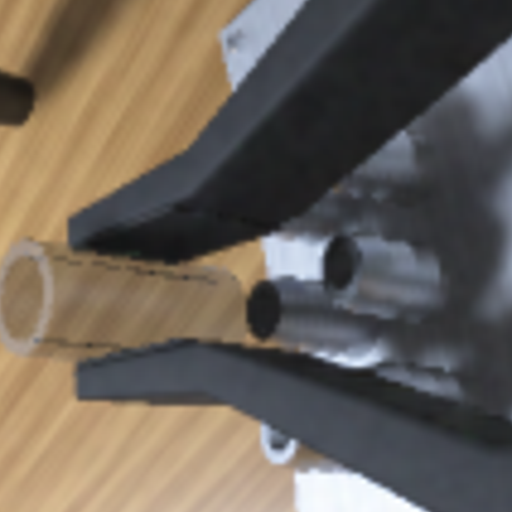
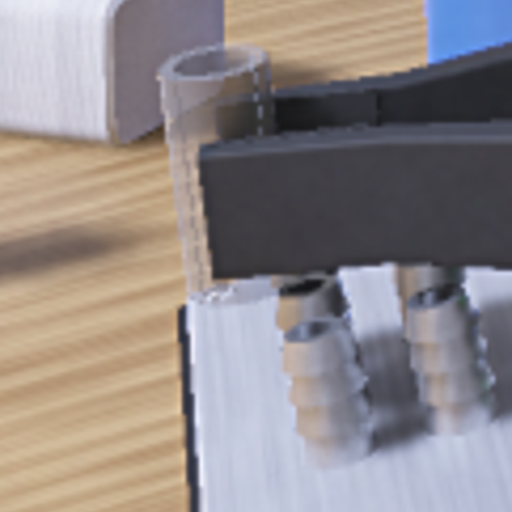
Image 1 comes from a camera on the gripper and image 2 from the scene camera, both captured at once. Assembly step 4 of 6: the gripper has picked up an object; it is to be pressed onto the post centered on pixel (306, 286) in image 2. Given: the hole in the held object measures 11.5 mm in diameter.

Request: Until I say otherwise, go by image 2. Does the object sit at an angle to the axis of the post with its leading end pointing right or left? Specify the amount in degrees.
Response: left, 5°
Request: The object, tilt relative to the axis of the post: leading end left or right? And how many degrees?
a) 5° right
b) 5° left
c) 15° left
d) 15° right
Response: b
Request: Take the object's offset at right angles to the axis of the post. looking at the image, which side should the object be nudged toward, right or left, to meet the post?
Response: right
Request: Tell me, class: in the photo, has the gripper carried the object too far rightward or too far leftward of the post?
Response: It has carried it too far leftward.
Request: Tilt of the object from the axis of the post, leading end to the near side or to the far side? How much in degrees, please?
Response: far side, 1°
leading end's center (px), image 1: [215, 319]
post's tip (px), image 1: [263, 310]
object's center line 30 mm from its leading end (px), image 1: [46, 300]
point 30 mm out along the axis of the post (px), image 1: [81, 289]
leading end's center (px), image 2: [241, 285]
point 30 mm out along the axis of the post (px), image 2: [263, 91]
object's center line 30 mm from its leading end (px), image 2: [216, 88]
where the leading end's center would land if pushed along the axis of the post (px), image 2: [245, 299]
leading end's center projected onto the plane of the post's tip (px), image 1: [226, 321]
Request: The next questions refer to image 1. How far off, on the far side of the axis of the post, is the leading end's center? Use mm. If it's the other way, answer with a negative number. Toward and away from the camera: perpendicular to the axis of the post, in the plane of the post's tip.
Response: 8.8
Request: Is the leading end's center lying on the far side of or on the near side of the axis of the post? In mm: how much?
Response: far side, 8.8 mm
